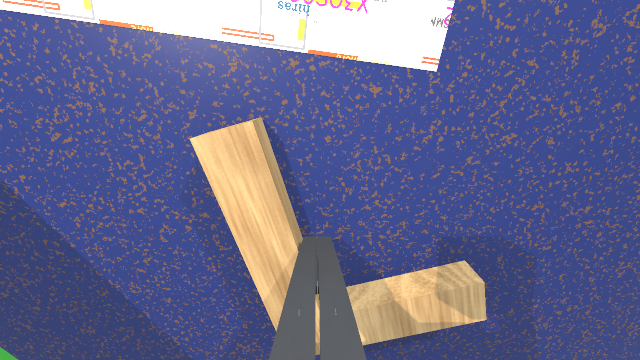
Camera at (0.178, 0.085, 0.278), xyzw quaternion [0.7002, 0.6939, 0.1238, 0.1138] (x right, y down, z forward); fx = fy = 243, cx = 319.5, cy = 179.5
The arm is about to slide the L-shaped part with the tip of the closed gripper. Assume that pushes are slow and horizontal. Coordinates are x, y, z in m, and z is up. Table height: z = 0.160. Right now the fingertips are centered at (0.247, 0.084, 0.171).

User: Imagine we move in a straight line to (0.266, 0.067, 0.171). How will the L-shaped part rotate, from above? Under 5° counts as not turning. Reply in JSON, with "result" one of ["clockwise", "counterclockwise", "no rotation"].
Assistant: {"result": "counterclockwise"}
